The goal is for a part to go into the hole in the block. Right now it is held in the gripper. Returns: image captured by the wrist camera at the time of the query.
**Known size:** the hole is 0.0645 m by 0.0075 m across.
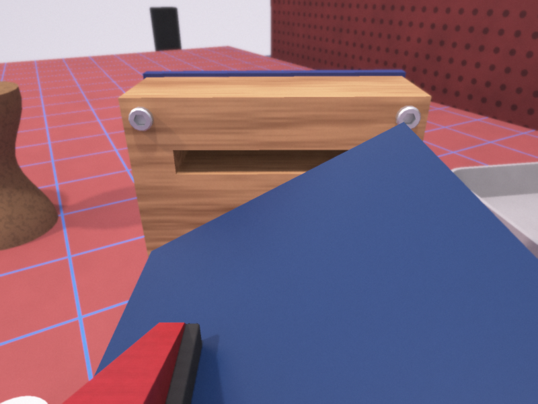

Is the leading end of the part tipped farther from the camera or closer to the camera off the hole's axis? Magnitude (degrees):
0°
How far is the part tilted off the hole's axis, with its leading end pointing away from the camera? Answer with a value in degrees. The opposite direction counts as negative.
0
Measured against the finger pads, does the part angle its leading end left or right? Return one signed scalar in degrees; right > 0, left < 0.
0
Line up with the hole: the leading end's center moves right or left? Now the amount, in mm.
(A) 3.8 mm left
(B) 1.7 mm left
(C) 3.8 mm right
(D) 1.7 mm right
C
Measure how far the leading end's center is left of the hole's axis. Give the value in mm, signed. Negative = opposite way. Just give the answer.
3.8
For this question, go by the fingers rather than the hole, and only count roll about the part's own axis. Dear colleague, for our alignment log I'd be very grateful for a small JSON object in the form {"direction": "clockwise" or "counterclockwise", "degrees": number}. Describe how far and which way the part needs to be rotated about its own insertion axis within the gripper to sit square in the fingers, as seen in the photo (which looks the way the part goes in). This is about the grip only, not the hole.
{"direction": "clockwise", "degrees": 30}
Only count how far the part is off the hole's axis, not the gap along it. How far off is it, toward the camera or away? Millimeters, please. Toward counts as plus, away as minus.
+1.7 mm
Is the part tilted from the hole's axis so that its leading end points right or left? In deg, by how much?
0°
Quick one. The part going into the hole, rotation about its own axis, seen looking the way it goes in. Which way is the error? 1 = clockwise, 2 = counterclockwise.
2
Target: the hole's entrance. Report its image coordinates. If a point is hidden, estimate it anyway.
(287, 162)
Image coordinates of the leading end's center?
(273, 203)
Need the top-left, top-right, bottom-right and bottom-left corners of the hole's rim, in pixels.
(172, 150), (402, 149), (398, 173), (176, 174)
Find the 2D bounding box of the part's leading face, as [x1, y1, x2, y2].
[151, 121, 415, 269]
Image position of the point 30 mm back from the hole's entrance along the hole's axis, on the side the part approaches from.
(291, 215)
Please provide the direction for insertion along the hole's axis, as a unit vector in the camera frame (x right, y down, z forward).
[0.01, -0.48, 0.88]
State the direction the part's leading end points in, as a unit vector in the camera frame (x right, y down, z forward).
[0.01, -0.48, 0.88]
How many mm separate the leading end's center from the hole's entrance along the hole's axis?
27.1 mm
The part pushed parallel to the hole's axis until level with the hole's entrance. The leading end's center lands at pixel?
(273, 157)
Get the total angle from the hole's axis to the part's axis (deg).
0
